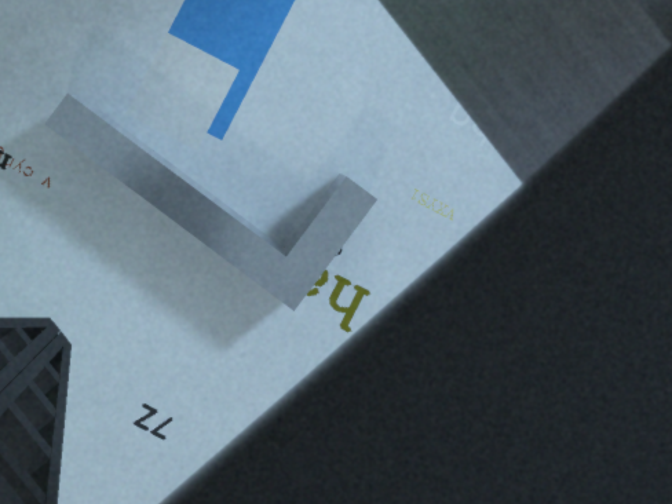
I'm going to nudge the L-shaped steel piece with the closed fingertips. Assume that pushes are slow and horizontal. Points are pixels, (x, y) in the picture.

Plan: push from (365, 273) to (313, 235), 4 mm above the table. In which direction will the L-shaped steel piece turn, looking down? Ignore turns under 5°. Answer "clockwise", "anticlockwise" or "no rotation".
no rotation
